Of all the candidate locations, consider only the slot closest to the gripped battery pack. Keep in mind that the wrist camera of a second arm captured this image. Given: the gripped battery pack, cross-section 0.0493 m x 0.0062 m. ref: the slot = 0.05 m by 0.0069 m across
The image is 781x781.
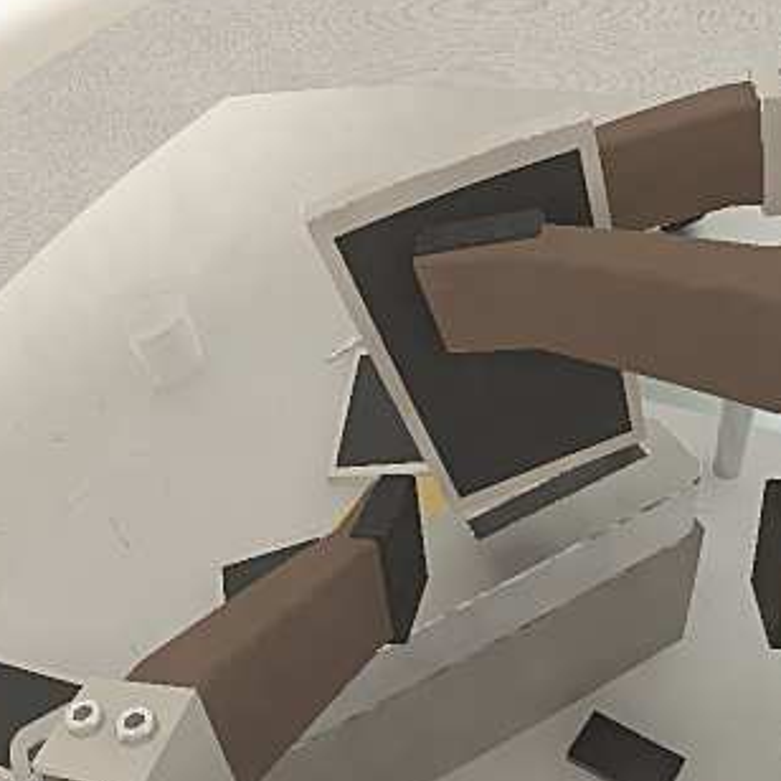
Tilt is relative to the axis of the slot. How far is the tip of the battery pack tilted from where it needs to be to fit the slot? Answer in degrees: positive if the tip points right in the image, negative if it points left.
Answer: +9°

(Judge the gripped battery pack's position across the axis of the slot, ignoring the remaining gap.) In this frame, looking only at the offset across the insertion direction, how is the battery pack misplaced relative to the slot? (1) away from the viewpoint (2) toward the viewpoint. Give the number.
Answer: 2

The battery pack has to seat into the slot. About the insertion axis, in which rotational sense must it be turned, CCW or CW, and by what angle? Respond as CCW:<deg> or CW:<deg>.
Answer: CCW:12

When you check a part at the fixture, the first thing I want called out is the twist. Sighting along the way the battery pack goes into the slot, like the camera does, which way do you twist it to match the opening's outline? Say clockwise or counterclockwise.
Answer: counterclockwise

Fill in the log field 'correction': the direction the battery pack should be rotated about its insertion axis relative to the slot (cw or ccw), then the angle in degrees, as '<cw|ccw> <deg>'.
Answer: ccw 12

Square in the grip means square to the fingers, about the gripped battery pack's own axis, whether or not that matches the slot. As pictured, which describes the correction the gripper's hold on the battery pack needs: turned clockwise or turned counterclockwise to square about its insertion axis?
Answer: It needs to be turned clockwise.

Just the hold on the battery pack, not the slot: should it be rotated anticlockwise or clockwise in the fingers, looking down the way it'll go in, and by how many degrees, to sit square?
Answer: Clockwise, 22°

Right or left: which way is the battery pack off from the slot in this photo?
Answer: It's off to the left.
